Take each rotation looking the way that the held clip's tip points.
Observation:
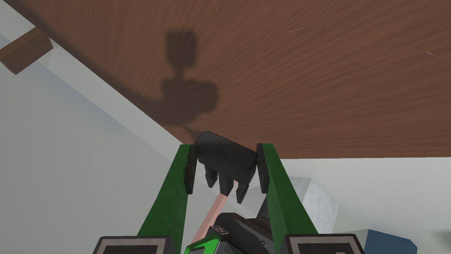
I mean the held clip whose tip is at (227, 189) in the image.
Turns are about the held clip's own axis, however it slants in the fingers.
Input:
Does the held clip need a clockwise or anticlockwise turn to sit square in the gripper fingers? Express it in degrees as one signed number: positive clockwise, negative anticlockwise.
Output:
-30
